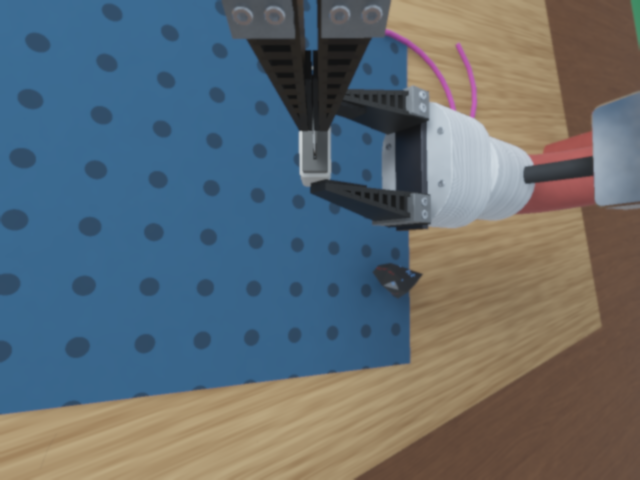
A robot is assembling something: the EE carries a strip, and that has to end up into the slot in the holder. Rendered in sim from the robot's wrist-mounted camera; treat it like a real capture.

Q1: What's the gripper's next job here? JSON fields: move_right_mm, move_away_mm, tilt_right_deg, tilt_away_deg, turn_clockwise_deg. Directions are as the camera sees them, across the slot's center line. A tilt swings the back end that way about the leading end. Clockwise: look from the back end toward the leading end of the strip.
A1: {"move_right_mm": 0.0, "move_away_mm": 0.0, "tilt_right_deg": 0, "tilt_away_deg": 0, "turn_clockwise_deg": 0}
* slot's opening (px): [314, 132]
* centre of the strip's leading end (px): [314, 130]
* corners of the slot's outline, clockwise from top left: [313, 104], [316, 104], [316, 159], [313, 159]
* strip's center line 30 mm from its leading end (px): [313, 106]
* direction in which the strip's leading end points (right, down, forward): [0.01, 0.04, 1.00]
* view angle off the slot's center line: 19°
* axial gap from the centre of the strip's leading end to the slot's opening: 1.8 mm
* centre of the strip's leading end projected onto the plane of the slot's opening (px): [314, 132]
